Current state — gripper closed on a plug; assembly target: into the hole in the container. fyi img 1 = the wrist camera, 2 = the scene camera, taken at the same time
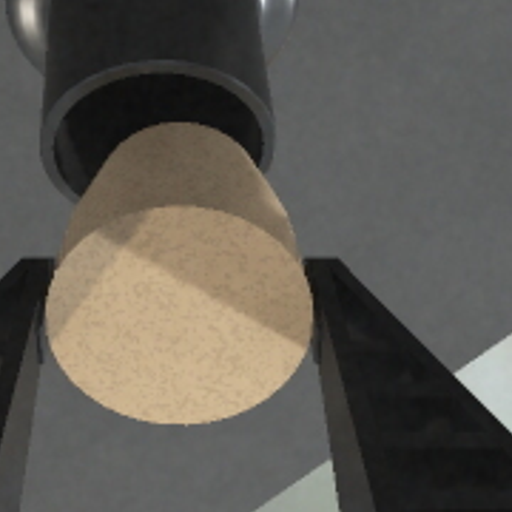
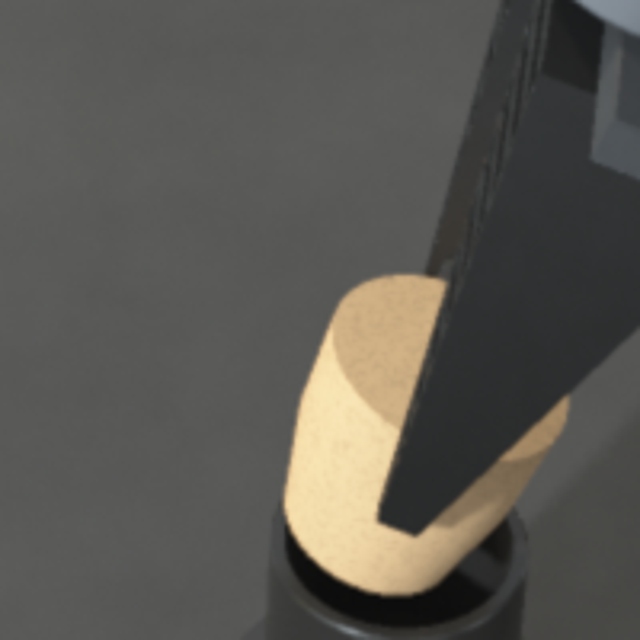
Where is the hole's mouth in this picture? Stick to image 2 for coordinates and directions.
(399, 540)
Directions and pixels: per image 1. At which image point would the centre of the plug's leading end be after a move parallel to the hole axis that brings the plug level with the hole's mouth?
(177, 168)
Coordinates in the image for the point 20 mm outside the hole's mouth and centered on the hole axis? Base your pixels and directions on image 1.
(163, 252)
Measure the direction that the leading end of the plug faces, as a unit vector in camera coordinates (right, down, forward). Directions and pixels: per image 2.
[-0.34, 0.80, 0.50]
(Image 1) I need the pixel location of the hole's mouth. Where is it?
(158, 151)
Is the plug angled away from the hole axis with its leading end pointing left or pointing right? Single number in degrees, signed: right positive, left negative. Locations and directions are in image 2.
-18
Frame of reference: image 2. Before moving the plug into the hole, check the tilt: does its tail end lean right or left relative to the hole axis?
right
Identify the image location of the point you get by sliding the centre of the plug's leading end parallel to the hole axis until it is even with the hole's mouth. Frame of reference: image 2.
(368, 552)
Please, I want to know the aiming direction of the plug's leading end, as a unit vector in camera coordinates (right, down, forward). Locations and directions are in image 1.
[0.00, -0.43, 0.90]
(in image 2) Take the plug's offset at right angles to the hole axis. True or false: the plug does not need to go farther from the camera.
False
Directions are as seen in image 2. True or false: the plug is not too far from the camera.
True
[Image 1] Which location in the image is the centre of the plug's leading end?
(179, 195)
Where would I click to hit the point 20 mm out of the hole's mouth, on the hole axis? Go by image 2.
(405, 437)
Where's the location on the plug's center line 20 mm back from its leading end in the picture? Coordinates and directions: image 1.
(179, 269)
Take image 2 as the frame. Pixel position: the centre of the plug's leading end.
(370, 523)
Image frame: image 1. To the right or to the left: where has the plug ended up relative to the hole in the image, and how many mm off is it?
To the right, 2.8 mm
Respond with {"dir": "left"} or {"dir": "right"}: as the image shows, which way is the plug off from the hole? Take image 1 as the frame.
{"dir": "right"}
